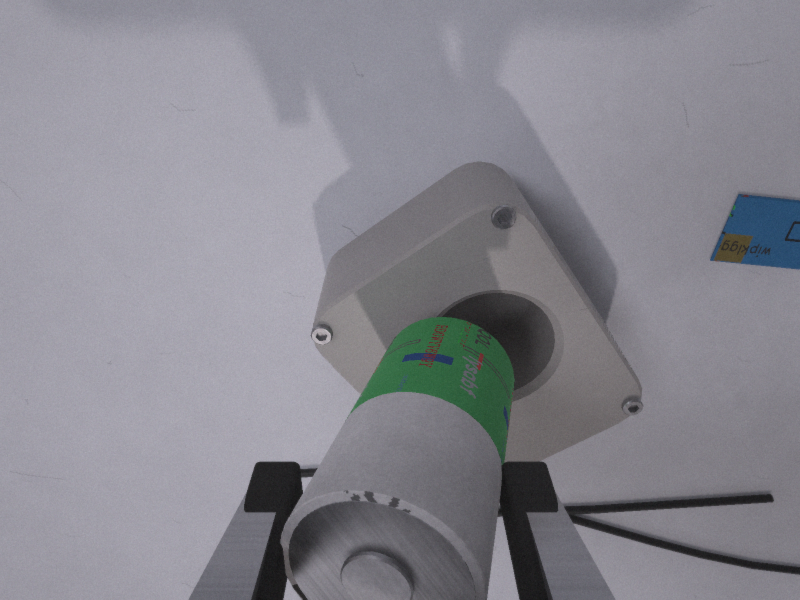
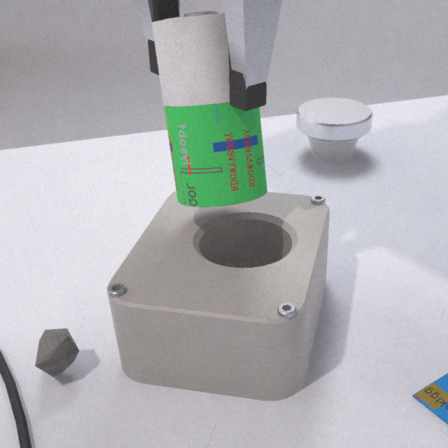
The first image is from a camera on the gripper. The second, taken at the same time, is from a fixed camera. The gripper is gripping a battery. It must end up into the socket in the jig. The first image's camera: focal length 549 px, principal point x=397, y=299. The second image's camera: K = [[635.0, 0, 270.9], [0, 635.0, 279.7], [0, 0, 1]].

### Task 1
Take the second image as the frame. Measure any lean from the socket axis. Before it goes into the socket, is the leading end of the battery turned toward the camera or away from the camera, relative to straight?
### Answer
toward

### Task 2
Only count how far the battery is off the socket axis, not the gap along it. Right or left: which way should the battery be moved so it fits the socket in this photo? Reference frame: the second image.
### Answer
right

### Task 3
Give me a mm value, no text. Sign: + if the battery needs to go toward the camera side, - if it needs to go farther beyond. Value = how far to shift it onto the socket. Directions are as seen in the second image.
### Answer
10.8

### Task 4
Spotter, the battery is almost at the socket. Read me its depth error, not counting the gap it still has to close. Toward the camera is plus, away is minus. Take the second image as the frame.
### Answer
-10.8 mm

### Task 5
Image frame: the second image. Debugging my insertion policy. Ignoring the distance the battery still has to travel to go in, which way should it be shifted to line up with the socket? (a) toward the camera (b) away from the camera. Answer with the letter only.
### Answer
a

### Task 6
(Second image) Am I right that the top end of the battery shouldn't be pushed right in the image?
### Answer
No

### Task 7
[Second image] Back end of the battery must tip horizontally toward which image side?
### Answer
Right

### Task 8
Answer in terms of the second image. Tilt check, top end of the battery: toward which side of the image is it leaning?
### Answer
Left
